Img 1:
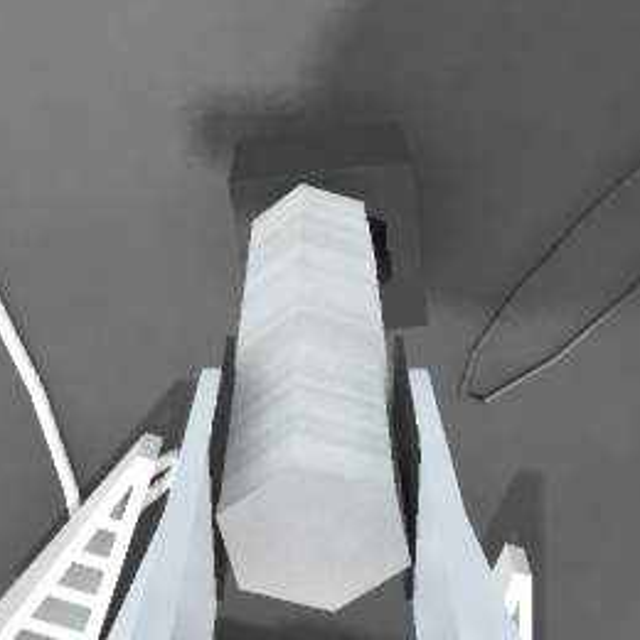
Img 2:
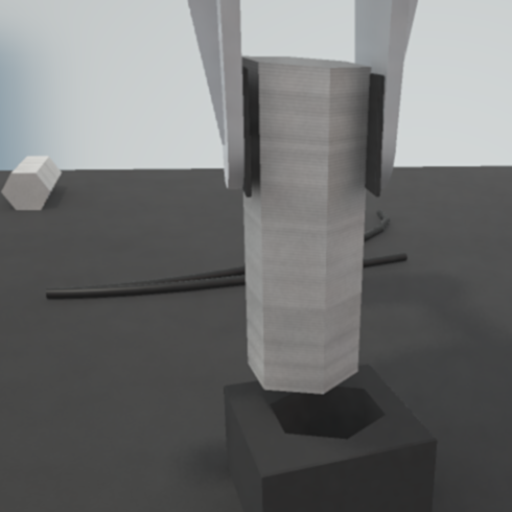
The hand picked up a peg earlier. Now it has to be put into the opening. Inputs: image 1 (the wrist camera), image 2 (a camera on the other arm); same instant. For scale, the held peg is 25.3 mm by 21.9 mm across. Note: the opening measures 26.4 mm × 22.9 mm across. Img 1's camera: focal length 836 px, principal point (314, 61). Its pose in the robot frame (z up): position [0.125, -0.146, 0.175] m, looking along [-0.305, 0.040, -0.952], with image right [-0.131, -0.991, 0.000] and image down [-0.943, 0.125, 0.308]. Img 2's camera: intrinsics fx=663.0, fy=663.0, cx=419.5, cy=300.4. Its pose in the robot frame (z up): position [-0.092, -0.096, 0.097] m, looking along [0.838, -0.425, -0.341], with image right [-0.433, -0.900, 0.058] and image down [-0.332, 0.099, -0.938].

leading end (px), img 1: (314, 239)
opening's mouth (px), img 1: (334, 256)
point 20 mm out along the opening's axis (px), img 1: (337, 314)
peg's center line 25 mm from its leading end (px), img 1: (314, 321)
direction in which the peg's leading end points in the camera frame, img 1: [0.00, -0.36, 0.93]
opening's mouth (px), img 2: (327, 409)
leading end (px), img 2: (302, 367)
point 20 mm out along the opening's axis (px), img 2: (328, 327)
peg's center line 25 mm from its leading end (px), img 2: (303, 265)
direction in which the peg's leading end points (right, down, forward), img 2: [-0.08, 0.92, 0.39]
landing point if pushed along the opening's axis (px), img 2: (303, 394)
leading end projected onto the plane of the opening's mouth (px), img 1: (314, 221)

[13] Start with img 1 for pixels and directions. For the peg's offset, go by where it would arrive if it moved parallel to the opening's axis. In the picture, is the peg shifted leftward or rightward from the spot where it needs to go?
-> It's shifted leftward.

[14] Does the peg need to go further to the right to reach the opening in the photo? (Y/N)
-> Y

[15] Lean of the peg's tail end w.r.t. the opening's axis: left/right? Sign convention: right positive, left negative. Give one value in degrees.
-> 0.0

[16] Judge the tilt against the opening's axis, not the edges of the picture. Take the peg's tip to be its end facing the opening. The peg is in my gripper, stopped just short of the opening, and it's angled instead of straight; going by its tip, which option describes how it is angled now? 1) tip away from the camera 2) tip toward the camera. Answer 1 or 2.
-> 2

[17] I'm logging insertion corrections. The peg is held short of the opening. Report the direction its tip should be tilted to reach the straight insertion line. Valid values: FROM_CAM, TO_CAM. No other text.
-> FROM_CAM

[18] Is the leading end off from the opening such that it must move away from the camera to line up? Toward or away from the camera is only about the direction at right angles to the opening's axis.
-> yes

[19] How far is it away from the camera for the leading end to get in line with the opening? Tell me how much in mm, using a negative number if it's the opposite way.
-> +8.3

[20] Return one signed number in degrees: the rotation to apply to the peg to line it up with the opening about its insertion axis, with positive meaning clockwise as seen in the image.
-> 3.4
